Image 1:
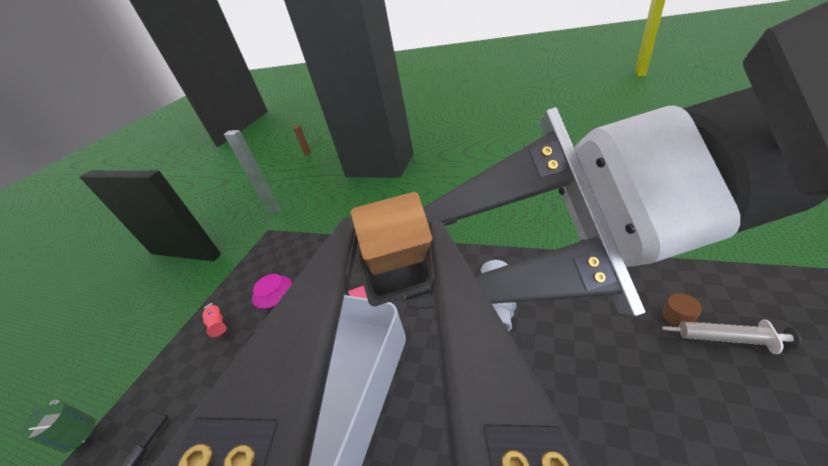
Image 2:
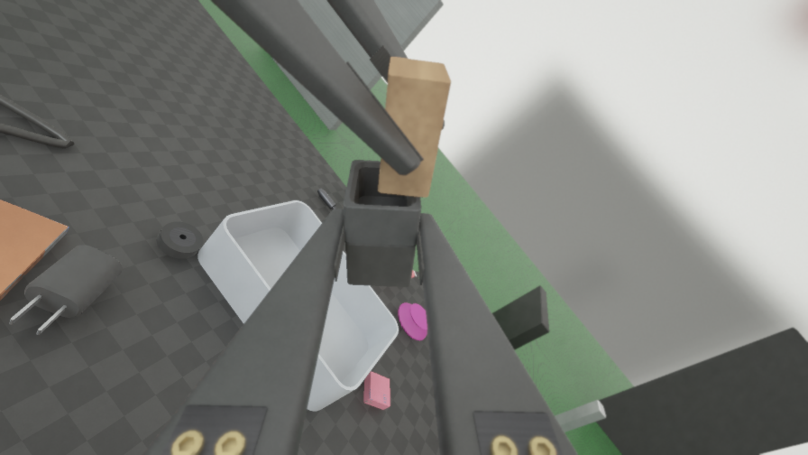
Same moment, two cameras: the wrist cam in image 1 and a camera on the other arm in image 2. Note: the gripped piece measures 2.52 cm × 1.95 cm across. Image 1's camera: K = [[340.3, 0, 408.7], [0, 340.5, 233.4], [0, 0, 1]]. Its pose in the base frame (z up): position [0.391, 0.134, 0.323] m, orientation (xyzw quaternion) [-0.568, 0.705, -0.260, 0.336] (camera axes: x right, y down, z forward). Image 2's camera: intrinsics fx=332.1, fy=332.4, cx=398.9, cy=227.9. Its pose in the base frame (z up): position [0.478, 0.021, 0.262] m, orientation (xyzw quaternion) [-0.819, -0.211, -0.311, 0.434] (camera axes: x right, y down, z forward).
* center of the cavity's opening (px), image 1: [397, 265]
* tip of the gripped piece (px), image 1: [393, 248]
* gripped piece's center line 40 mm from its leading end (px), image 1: [391, 226]
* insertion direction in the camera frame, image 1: [-0.08, 0.21, 0.97]
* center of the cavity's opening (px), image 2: [383, 182]
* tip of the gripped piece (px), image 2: [403, 178]
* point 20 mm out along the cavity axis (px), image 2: [385, 137]
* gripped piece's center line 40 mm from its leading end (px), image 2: [418, 73]
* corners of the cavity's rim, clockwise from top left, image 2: [359, 163], [410, 166], [412, 204], [353, 201]
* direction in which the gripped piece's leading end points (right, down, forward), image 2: [-0.11, 0.78, 0.62]
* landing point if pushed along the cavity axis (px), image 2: [402, 183]
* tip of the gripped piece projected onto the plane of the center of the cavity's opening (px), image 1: [392, 249]
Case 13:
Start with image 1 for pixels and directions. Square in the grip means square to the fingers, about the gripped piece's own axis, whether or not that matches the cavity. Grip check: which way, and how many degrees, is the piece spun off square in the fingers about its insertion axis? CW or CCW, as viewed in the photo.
CCW 19°
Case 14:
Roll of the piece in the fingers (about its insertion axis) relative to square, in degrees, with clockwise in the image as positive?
-19°
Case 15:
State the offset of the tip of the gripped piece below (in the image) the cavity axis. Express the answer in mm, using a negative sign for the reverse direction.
-7.6
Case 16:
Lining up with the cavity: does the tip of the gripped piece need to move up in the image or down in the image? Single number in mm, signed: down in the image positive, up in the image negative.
7.6
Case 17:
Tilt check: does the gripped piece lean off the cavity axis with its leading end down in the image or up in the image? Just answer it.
down
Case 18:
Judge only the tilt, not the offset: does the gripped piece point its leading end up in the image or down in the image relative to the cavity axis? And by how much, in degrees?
down, 2°
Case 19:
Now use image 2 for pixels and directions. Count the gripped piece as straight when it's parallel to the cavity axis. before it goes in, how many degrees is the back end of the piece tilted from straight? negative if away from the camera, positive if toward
-2°
